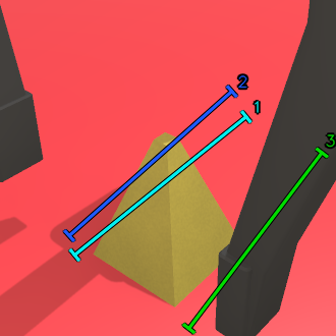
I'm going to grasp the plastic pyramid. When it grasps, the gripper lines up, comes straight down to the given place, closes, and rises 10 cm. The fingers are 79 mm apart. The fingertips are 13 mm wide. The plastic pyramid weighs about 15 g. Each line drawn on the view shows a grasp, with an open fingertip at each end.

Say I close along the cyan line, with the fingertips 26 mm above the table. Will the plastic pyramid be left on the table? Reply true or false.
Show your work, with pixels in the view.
Open fingertips: (74, 255) and (246, 116)
Way in: clear.
The fingers overlap it by 14 mm from their tips.
Width at the pads: 13 mm
Once gripped, the pads press on it about 20° from head-on.
Weight: about 15 g
Center of mass: (167, 220), 0 mm horizontally from the middle of where it's gripped
The pads can hold that.
Answer: false
